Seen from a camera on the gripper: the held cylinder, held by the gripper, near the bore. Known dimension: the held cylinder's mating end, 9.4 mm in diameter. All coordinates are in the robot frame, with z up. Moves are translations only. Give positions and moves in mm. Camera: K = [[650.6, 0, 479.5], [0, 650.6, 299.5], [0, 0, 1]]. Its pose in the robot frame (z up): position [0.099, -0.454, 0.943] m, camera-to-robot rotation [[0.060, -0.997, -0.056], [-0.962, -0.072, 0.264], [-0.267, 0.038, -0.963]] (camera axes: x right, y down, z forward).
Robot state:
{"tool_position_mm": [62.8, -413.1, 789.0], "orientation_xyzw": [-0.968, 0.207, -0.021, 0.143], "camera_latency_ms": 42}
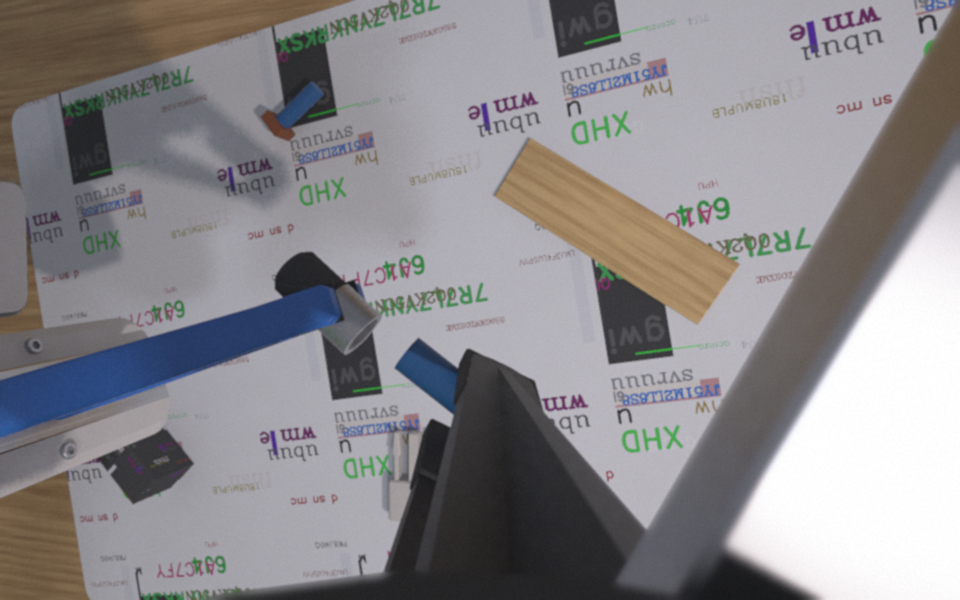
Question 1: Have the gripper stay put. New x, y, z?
[62.8, -413.1, 789.0]
